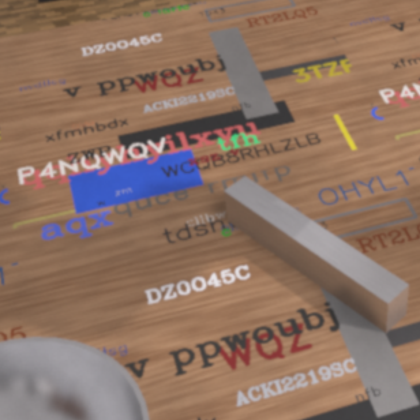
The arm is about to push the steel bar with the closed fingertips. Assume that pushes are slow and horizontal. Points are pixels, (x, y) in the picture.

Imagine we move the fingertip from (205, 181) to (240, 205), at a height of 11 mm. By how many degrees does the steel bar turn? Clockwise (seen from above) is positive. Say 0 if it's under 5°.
0
